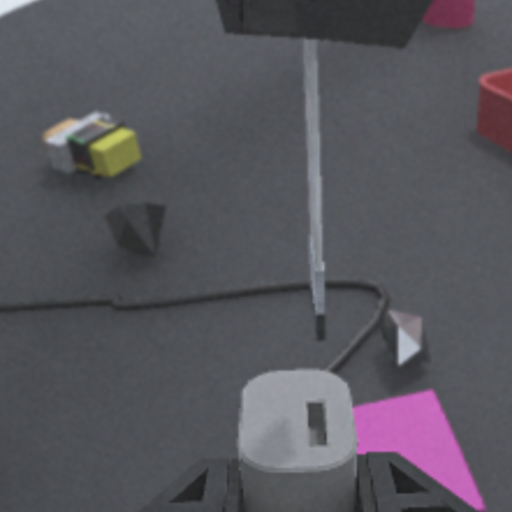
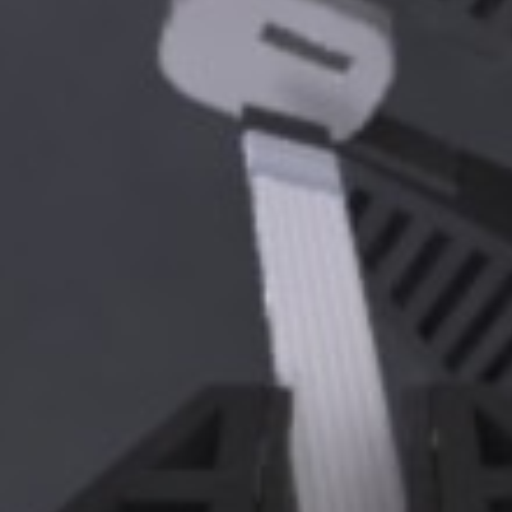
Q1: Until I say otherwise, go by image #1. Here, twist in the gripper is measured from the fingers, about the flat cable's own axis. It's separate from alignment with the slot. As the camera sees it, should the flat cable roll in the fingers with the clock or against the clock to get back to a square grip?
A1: against the clock
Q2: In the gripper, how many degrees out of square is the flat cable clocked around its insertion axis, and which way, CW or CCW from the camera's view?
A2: 26° CW
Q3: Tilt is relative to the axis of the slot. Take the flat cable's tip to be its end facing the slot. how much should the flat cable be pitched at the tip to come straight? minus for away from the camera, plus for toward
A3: +9°
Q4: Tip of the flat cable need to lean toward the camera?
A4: Yes
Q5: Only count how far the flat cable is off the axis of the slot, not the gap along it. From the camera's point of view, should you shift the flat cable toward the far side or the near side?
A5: The near side
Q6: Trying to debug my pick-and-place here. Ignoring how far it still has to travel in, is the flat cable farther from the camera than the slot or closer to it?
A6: Farther
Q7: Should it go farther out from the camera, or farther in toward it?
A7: Farther in toward the camera, 2.1 mm.
